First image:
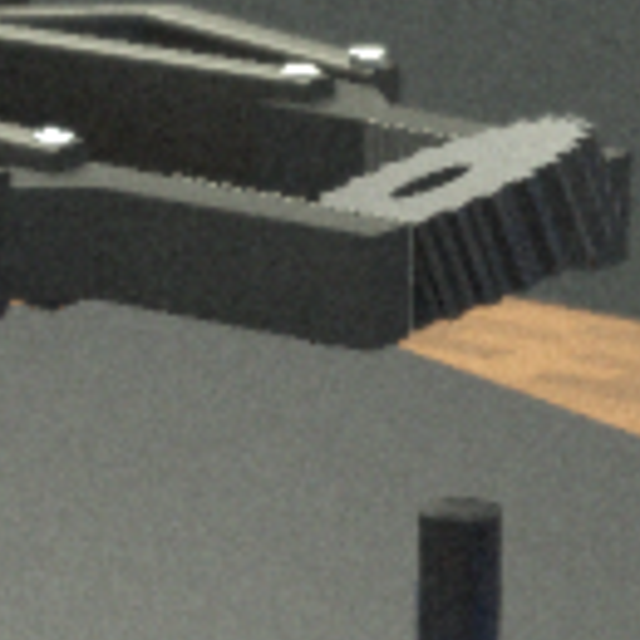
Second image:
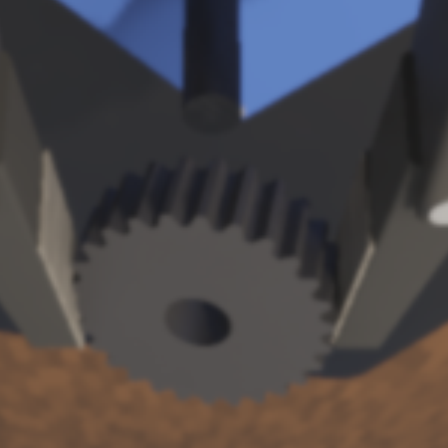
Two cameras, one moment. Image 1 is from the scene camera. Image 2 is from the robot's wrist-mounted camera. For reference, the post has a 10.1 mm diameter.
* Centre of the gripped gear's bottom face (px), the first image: (465, 276)
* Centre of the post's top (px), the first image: (460, 509)
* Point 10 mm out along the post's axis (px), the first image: (462, 426)
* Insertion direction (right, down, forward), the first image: [-0.02, 1.00, 0.08]
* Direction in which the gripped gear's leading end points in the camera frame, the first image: [0.33, 0.94, 0.08]
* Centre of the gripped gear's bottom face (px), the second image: (212, 266)
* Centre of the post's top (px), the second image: (212, 115)
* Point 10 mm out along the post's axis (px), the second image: (212, 166)
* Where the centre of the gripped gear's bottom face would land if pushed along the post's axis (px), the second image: (212, 115)
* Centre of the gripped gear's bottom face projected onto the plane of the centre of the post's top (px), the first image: (460, 509)
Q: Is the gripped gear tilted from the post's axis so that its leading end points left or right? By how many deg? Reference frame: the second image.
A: 11 degrees right
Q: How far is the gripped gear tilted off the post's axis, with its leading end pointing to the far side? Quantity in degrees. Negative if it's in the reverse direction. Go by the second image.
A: 18
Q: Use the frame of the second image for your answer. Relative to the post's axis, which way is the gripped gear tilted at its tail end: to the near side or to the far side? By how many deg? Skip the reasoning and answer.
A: 18 degrees to the near side
